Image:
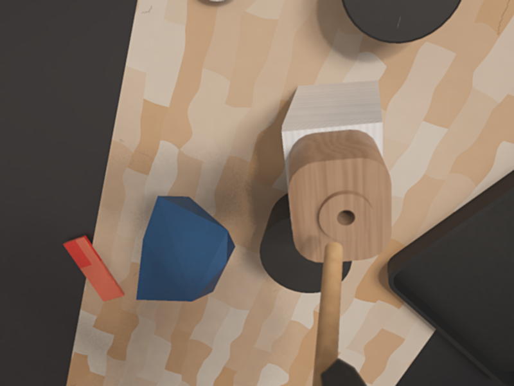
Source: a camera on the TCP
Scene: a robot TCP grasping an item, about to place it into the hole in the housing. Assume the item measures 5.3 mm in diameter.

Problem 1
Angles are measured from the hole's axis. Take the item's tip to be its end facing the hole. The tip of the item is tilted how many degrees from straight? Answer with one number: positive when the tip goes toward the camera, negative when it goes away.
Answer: +6°
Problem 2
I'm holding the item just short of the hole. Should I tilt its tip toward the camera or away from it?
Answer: Away from the camera.
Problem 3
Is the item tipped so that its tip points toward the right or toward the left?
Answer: Its tip points toward the right.
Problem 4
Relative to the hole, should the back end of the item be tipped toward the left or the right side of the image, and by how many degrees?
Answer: Toward the right side, 8 degrees
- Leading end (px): (333, 248)
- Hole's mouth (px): (346, 217)
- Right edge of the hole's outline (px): (355, 216)
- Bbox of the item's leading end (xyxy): [324, 242, 342, 255]
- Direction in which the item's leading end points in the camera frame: [0.17, -0.57, 0.80]
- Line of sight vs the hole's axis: 31°
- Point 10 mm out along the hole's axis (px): (349, 234)
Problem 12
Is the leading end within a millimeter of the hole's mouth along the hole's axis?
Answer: No
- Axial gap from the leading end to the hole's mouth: 17.8 mm
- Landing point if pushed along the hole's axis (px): (329, 218)
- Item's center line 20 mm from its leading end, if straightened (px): (340, 292)
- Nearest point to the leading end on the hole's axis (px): (352, 248)
